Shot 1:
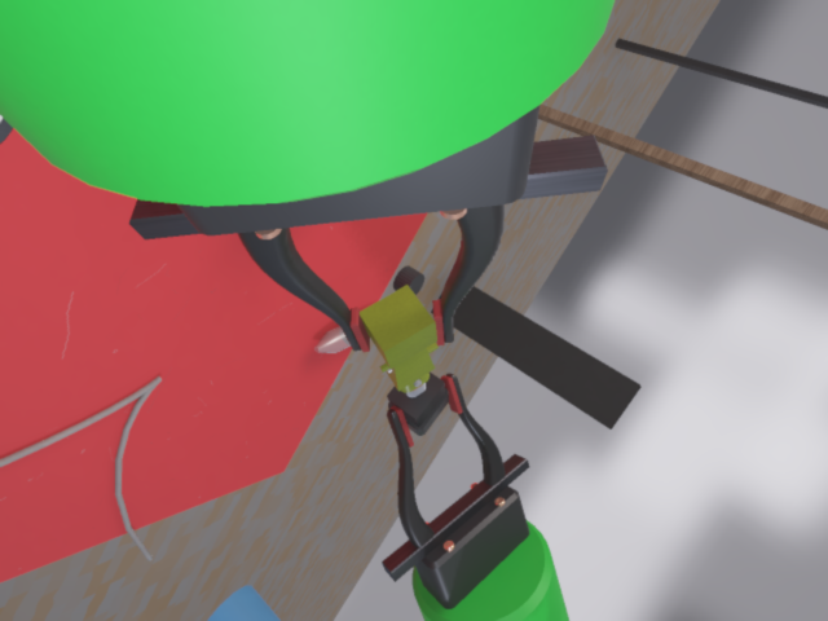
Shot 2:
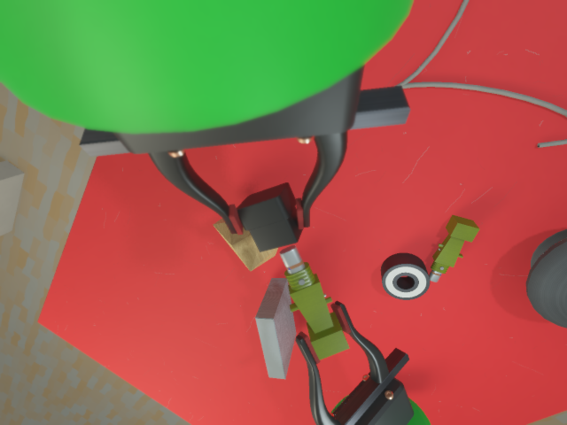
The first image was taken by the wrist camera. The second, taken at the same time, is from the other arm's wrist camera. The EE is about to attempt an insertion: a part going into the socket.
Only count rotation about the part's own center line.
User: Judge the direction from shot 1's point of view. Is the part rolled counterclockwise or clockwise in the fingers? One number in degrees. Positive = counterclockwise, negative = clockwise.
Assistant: 28.8

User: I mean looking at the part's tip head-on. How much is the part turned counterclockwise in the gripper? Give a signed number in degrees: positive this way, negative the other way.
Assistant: -28.8

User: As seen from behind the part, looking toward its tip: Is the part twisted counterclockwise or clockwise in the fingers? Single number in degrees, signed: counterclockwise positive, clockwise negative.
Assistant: 28.8

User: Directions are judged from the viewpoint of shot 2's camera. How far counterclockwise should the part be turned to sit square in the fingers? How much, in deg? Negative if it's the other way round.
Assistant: 28.8
